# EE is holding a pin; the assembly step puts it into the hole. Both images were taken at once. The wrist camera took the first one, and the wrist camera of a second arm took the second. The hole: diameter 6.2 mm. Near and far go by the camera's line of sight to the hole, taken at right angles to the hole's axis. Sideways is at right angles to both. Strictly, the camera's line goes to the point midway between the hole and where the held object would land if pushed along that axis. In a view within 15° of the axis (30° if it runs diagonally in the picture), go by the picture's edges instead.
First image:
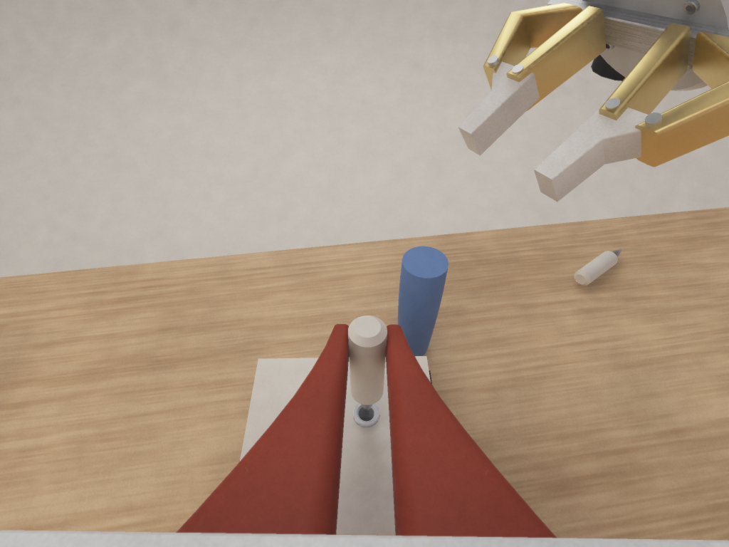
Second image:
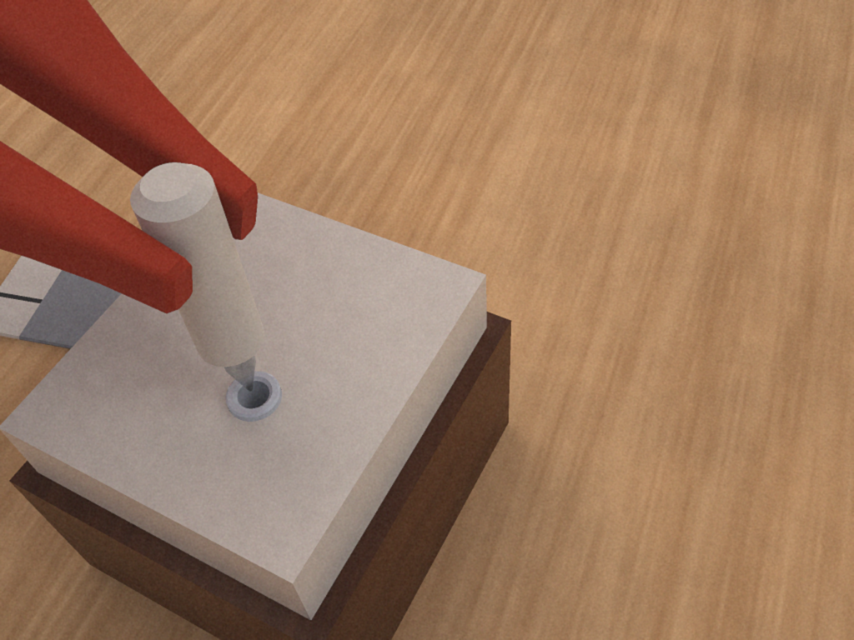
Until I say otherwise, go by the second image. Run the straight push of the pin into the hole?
Yes. It's lined up and straight, so slide it straight in.
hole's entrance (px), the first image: (366, 412)
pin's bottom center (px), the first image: (366, 410)
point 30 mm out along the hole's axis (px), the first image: (367, 371)
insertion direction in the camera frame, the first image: [-0.01, 0.70, 0.71]
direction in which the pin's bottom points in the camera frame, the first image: [0.00, 0.70, 0.71]
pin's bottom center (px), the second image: (250, 389)
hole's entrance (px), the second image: (252, 392)
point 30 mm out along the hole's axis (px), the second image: (212, 293)
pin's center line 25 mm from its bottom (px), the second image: (217, 307)
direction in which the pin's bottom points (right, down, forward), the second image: [0.06, 0.61, 0.79]
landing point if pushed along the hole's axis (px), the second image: (252, 393)
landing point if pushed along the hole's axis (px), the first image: (366, 412)
